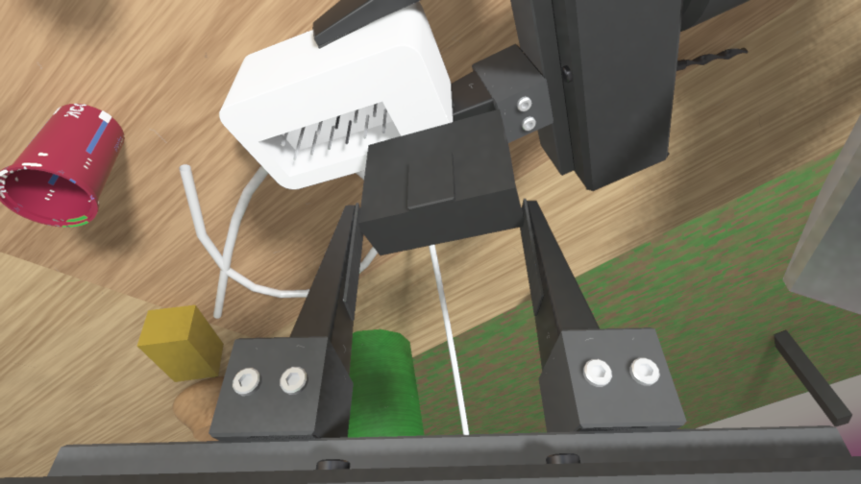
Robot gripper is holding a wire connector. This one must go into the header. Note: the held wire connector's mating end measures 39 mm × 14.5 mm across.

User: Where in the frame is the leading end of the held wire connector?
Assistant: [439, 145]
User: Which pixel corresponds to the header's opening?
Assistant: [331, 142]
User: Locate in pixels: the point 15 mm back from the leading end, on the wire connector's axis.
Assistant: [440, 182]
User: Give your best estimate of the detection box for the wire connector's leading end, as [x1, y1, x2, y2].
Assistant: [368, 108, 509, 177]
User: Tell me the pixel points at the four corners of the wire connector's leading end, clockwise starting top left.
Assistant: [368, 144], [499, 108], [509, 147], [387, 177]
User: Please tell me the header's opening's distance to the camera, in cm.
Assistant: 13.2 cm
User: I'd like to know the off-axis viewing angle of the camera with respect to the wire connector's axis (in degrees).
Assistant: 41
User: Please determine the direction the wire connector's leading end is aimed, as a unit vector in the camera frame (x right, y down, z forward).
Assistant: [-0.02, -0.80, 0.60]
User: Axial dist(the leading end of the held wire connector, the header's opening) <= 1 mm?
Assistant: Yes
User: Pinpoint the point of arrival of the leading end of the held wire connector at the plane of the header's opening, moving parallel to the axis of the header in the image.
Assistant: [439, 145]
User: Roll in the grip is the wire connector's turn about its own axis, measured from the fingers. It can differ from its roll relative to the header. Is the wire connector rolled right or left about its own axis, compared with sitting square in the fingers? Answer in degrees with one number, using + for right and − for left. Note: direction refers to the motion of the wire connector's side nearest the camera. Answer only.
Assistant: -17
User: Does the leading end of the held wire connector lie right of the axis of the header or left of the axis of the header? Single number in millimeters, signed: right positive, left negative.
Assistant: 31.1
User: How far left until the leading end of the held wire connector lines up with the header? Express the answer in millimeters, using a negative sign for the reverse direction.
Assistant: 31.1
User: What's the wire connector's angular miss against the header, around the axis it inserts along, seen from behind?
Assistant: 2 degrees clockwise
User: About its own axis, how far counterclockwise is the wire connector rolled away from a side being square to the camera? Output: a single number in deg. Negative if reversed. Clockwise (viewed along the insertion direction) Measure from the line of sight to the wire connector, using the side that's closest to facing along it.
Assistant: 17
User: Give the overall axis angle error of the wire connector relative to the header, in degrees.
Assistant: 0
